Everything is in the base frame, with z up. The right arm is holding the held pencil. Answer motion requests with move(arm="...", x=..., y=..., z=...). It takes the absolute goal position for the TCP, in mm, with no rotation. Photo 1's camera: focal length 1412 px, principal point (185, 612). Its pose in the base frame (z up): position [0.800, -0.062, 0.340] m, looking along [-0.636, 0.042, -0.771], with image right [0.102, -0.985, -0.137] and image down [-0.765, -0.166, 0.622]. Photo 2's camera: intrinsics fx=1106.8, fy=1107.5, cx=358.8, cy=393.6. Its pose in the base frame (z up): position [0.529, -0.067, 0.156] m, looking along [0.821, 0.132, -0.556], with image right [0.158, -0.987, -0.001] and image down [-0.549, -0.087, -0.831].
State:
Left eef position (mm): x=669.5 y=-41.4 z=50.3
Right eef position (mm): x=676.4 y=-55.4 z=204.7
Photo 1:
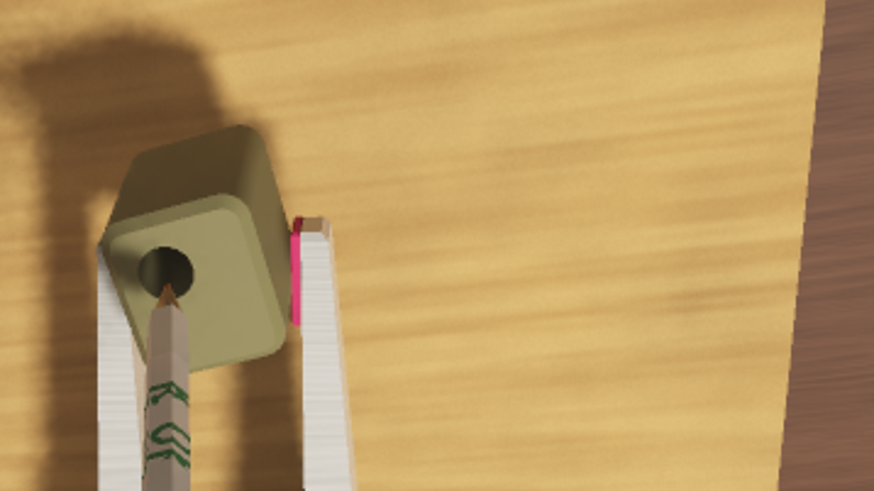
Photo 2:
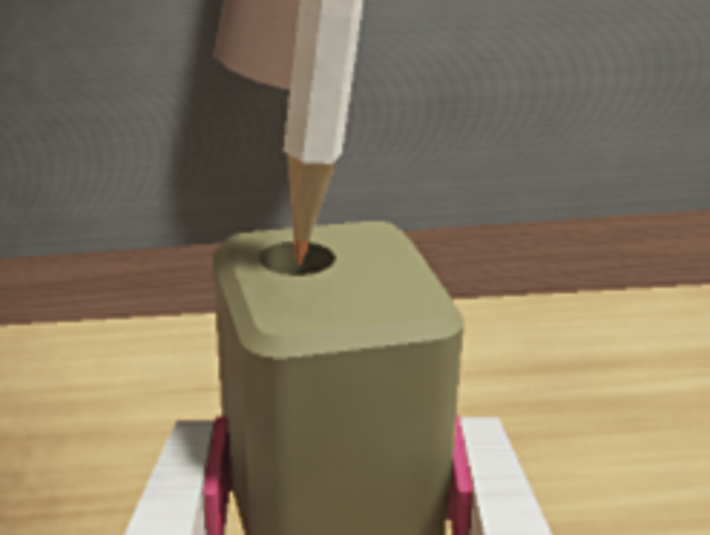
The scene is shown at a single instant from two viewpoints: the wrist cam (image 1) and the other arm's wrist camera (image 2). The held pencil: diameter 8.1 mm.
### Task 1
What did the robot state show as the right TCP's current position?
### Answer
x=676.4 y=-55.4 z=204.7
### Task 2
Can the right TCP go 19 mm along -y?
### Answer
move(arm="right", x=676.4, y=-74.4, z=204.7)
